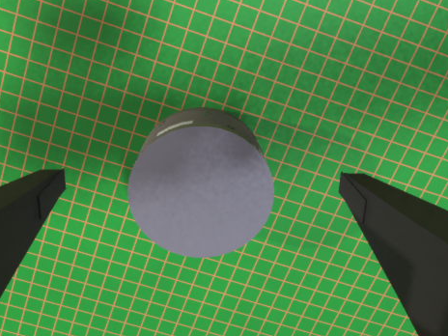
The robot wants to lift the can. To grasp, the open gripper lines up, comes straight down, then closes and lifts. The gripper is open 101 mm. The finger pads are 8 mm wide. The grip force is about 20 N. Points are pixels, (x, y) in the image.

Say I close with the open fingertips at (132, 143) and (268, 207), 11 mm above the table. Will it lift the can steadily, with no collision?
Yes.
